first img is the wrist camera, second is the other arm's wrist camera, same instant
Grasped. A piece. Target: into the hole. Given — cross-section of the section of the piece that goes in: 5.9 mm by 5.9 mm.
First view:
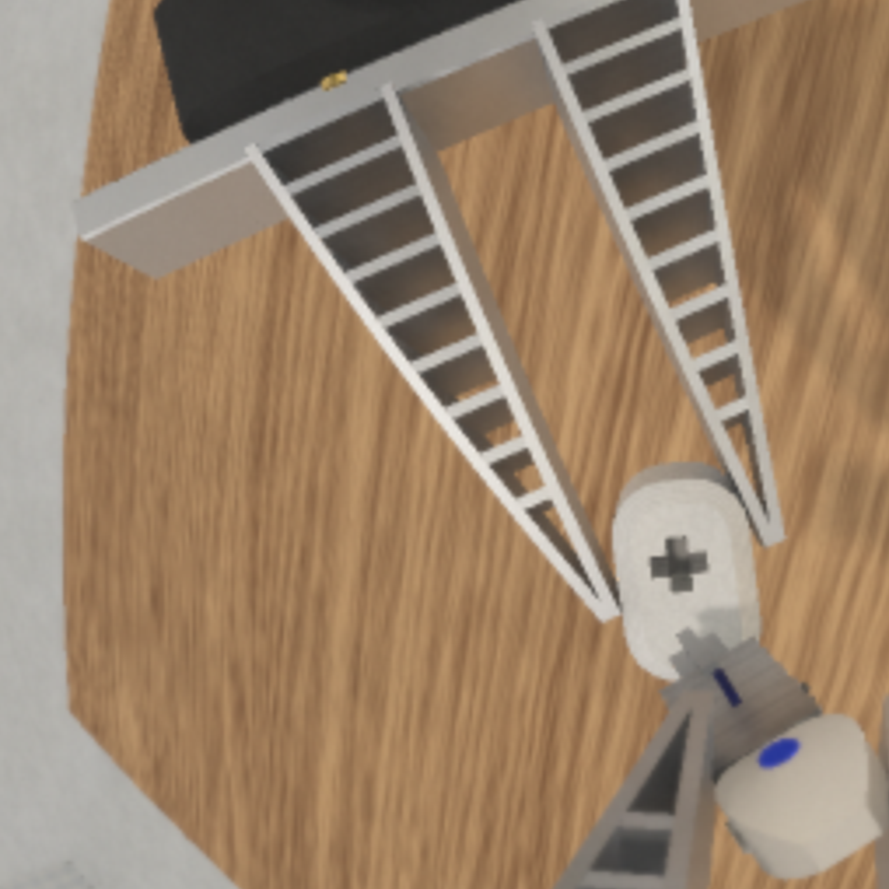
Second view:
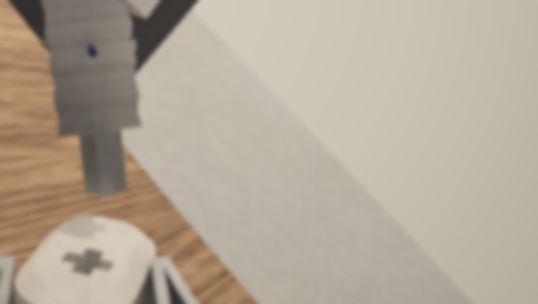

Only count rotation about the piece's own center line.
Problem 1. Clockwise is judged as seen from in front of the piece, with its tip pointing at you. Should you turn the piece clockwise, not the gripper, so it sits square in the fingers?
no
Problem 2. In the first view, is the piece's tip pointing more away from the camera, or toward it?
away
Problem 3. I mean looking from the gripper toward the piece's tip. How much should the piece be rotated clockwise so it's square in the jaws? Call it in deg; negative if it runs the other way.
29
